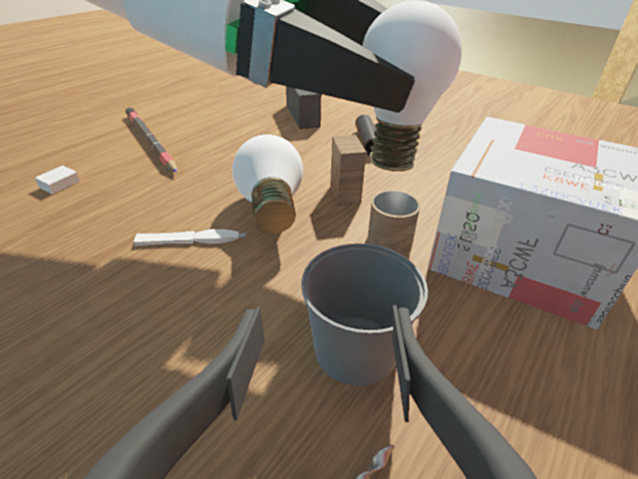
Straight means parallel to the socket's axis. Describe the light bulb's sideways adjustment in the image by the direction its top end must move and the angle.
Left, 1.6°
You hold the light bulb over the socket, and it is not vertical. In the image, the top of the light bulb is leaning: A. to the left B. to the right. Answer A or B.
B
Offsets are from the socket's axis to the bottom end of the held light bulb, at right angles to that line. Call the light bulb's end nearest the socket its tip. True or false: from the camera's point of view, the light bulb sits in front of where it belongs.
True
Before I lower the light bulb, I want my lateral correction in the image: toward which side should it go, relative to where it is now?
The right.
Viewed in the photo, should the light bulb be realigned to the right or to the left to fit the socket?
Right
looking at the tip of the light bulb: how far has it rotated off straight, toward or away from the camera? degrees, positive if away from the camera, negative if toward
-6.5°
